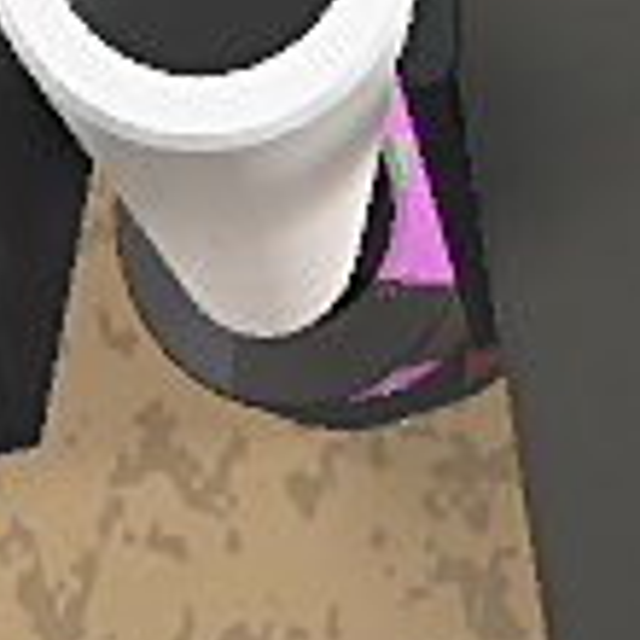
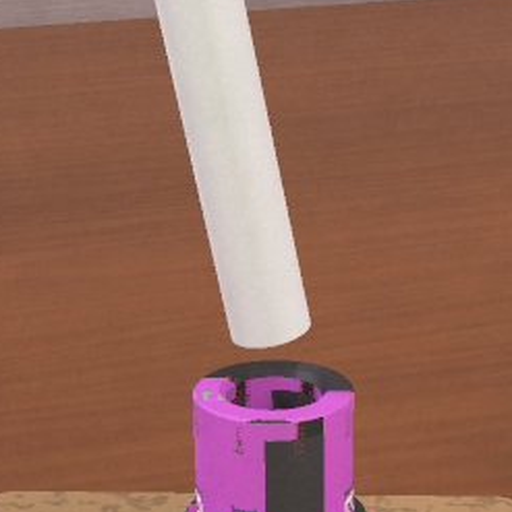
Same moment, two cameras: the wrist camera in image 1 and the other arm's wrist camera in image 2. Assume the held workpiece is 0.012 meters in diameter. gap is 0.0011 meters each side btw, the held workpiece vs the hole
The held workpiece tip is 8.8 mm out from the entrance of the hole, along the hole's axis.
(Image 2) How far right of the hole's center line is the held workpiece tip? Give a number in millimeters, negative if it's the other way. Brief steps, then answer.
Tip at (271, 330), hole at (273, 388)
Gap along the axis ≈ 8.8 mm
Pushed straight in, it lands at (271, 385)
Its miss has a component of 1.7 px left
Scale that way ≈ 6.67 px/mm
Offset = 1.7 / 6.67 = 0.3 mm
Answer: -0.3
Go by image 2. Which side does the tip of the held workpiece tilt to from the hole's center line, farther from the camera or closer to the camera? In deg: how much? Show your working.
If it were straight, the held workpiece would be seen about 69° from end-on
It's seen about 67° from end-on
Its back end leans 69 - 67 = 2° closer to the camera, so its tip points farther from the camera
Answer: farther, 2°
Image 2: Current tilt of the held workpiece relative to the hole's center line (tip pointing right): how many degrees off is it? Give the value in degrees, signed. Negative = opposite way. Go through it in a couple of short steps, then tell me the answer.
Tip at (271, 330)
30 mm back along its center line: (230, 141)
If it were straight, that would be at (268, 134)
The difference has a component of 38.1 px left
At about 7.01 px/mm, that's 38.1 / 7.01 = 5.4 mm
Its back end leans asin(5.4 / 30) = 10° that way, so its tip points right
Answer: 10
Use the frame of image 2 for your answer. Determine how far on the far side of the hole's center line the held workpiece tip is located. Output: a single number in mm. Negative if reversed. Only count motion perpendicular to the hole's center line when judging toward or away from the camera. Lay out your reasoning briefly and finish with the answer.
Tip at (271, 330), hole at (273, 388)
Gap along the axis ≈ 8.8 mm
Pushed straight in, it lands at (271, 385)
Its miss has a component of 3.8 px farther from the camera
Scale that way ≈ 2.55 px/mm
Offset = 3.8 / 2.55 = 1.5 mm
Answer: 1.5
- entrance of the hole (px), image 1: (287, 208)
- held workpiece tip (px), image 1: (265, 231)
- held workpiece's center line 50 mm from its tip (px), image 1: (251, 160)
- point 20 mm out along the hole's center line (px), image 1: (225, 203)
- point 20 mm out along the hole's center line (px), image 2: (271, 262)
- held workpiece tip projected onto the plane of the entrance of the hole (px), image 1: (291, 232)
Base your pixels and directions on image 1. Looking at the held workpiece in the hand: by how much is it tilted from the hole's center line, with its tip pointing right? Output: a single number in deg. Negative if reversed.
-10
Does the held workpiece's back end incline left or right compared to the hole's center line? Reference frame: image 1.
right
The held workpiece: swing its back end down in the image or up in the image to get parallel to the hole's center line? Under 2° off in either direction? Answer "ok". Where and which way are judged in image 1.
down
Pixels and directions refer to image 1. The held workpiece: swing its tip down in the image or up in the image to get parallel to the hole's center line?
up
